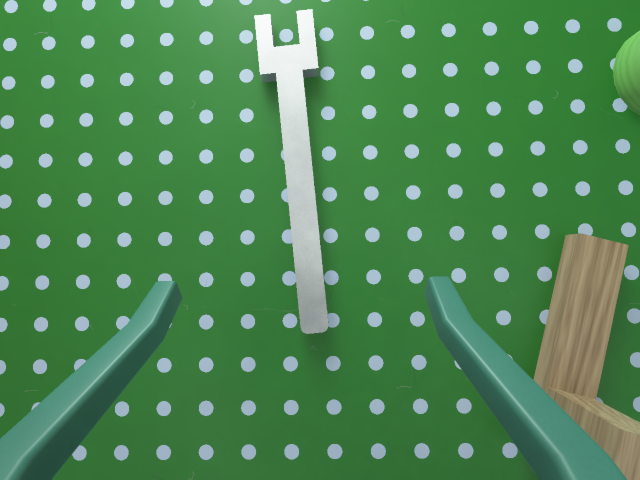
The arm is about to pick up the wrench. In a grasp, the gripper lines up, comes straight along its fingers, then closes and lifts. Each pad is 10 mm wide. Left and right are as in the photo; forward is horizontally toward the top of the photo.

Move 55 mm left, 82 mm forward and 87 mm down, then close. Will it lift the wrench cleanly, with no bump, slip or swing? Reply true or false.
false

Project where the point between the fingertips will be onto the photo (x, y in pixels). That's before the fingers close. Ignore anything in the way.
(226, 149)

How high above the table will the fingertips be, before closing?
5 mm

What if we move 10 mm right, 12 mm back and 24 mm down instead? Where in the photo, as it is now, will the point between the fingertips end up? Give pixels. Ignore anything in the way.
(329, 310)

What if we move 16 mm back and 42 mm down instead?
(308, 314)
